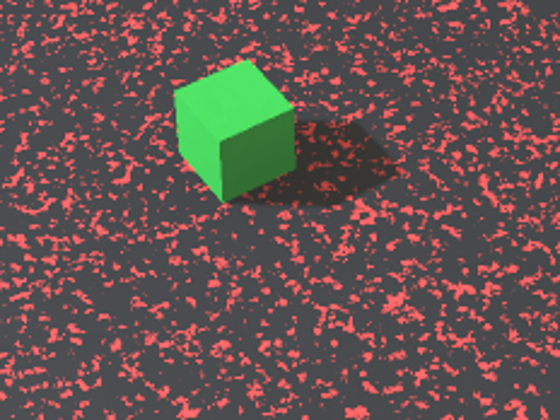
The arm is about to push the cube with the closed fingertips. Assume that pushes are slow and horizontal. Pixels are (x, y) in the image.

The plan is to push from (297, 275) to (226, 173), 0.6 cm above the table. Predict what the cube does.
It slides, and turns clockwise by about 30° (seen from above).
